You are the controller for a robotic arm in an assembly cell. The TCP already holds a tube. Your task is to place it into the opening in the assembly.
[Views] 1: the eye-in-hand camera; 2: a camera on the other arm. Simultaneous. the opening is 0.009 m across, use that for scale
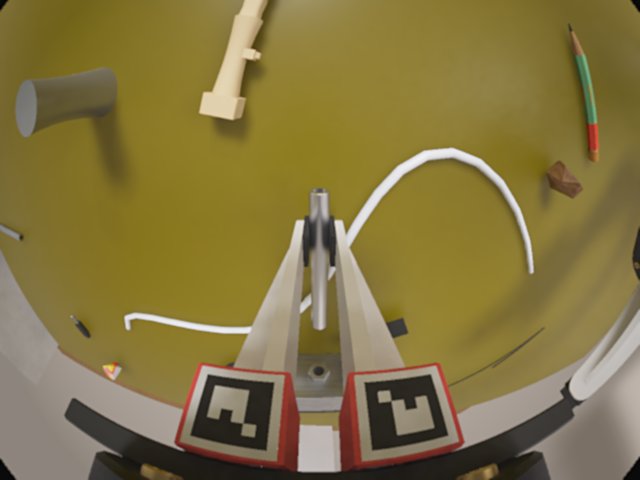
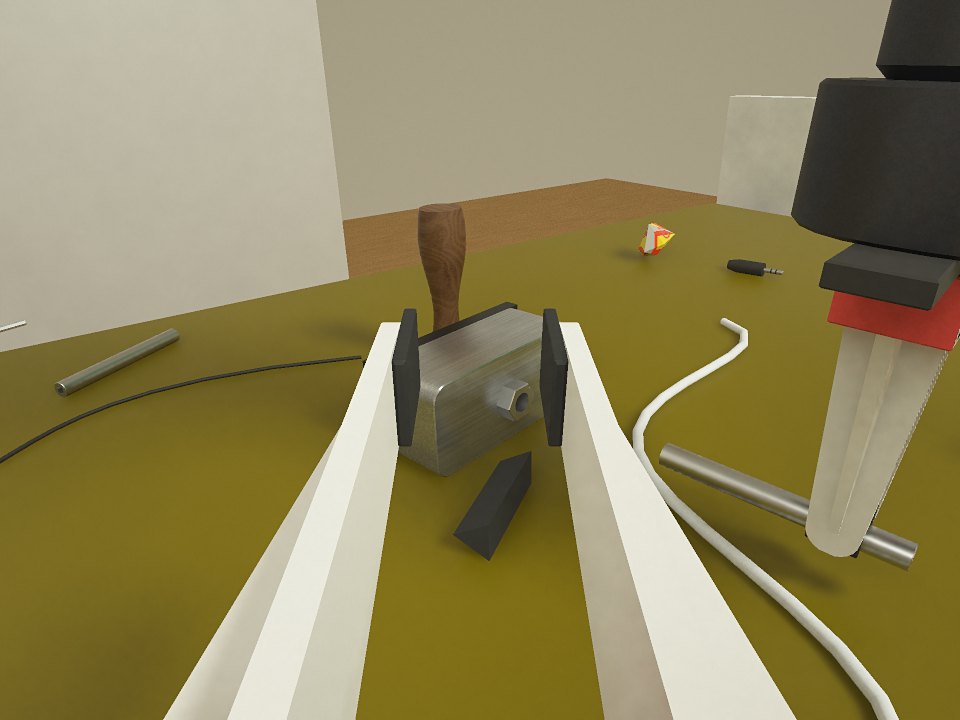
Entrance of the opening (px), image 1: (318, 371)
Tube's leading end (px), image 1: (319, 323)
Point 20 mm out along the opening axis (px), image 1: (318, 359)
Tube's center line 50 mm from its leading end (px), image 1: (319, 251)
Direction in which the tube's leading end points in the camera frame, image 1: [0.00, 0.87, 0.49]
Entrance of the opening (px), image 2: (522, 402)
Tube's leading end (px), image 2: (664, 454)
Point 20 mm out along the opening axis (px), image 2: (560, 417)
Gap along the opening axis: 66.6 mm
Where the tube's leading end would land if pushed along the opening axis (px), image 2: (522, 398)
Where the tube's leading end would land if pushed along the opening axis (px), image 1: (318, 373)

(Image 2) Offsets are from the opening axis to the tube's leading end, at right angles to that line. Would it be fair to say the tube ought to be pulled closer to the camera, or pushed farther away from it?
pushed

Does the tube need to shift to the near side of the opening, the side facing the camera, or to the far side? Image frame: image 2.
far

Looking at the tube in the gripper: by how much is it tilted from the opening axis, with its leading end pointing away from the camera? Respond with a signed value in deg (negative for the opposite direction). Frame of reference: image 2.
-1

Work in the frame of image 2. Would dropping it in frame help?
Yes

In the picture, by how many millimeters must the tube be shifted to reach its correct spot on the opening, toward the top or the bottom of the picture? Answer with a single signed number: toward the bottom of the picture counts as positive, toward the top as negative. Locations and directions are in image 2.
+1.6 mm

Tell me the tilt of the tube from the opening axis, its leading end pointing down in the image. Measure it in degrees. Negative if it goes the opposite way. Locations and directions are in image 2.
-1
